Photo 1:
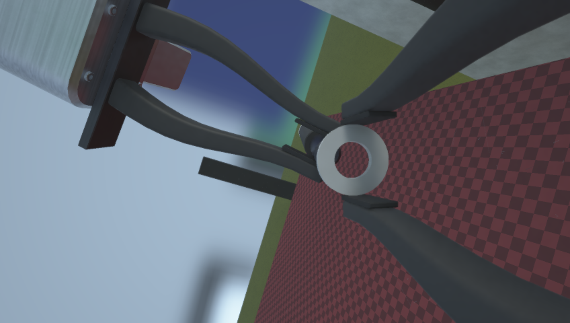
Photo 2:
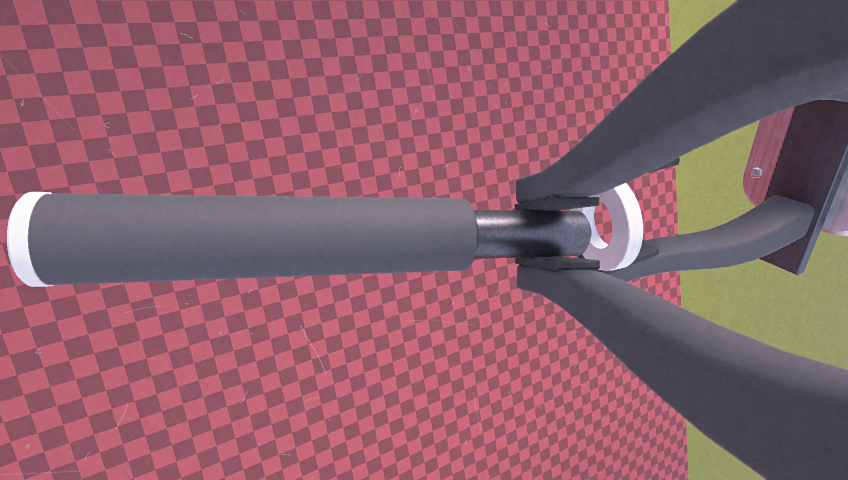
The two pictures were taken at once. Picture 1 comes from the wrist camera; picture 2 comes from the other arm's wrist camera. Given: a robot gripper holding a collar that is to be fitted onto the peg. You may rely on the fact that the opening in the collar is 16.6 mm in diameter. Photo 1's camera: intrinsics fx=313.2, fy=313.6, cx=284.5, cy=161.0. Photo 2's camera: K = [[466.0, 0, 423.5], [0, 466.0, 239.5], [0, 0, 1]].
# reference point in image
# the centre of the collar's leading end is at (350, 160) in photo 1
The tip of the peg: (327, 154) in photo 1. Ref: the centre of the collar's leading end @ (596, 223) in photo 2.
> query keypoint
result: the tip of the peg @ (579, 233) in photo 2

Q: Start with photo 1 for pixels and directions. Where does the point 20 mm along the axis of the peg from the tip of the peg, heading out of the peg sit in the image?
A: (333, 160)

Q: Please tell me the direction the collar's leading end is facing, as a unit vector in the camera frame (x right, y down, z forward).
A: [0.00, 0.00, 1.00]

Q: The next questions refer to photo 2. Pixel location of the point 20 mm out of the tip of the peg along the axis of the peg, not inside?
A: (635, 232)

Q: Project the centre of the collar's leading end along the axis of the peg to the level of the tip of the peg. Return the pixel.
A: (563, 223)

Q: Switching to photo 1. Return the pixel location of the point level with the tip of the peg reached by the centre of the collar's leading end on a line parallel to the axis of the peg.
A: (346, 155)

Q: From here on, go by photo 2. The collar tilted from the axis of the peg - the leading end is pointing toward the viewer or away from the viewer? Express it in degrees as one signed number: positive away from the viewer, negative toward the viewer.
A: 3

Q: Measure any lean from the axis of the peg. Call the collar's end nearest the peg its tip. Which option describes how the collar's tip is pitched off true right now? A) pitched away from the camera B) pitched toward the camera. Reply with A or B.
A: A

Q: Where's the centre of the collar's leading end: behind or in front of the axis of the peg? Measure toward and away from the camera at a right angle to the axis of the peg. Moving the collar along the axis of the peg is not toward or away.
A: Behind

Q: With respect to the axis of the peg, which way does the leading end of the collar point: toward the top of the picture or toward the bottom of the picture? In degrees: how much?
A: Down, 9°

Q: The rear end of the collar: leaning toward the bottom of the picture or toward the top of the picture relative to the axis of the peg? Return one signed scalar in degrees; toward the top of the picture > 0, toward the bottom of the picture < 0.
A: 9
